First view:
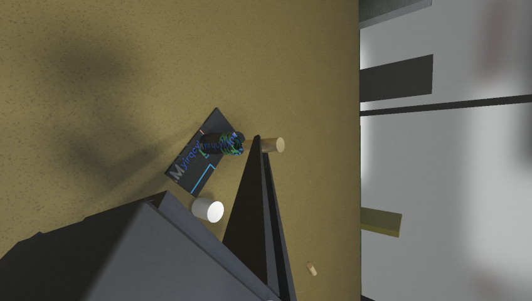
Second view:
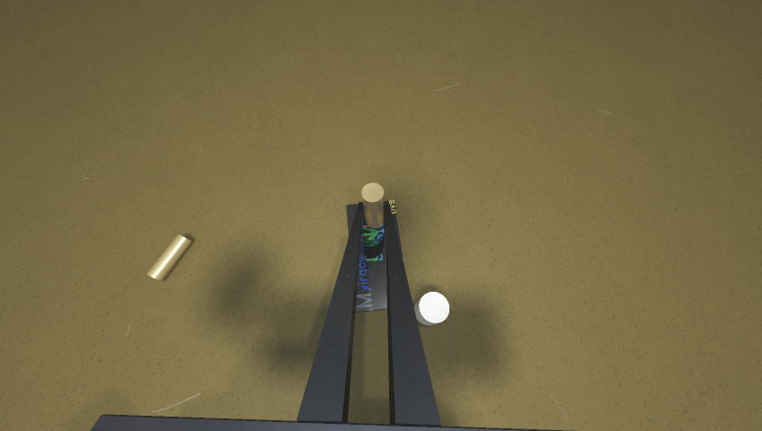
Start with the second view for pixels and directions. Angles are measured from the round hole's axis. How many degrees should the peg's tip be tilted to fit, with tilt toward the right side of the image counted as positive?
-3°
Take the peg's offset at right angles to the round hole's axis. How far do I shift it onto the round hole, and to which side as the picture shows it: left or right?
3.2 mm to the left
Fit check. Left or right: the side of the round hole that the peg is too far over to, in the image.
Right
